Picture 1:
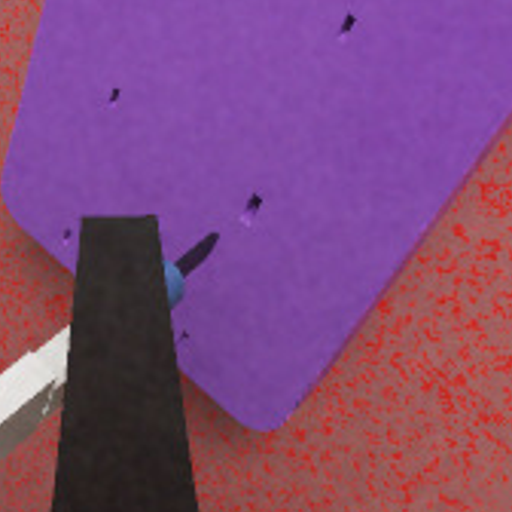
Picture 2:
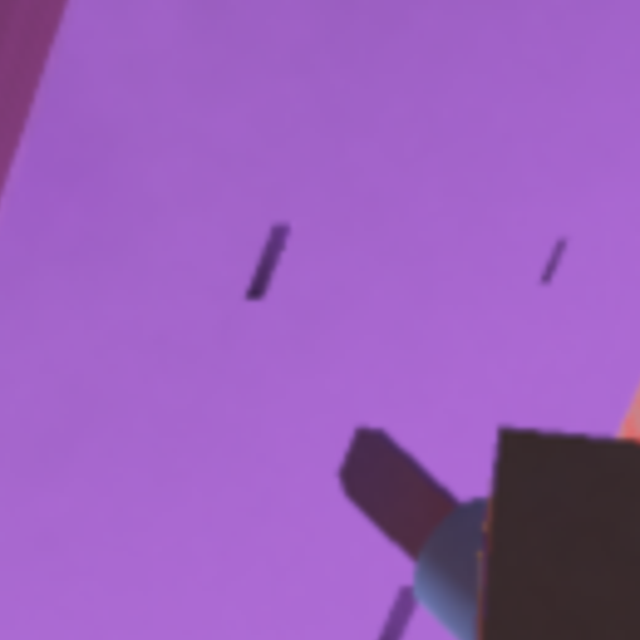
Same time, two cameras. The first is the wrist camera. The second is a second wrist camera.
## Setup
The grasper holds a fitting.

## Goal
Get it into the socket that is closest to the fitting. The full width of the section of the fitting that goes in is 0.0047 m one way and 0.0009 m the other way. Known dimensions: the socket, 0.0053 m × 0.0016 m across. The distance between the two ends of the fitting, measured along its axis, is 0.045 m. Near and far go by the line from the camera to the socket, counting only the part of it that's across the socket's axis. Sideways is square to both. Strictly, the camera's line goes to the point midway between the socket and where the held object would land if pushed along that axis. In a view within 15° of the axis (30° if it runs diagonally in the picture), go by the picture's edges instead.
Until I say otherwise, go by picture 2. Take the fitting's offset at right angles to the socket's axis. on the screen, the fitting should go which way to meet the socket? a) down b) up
b
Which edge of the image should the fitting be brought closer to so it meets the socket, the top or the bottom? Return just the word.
top
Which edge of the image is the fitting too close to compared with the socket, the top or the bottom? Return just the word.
bottom
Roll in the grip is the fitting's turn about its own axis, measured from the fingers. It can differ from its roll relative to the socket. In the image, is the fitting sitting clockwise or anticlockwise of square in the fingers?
clockwise
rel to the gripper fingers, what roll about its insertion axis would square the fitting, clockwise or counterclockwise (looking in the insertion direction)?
counterclockwise
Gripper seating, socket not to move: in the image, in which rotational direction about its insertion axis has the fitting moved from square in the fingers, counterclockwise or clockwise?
Clockwise
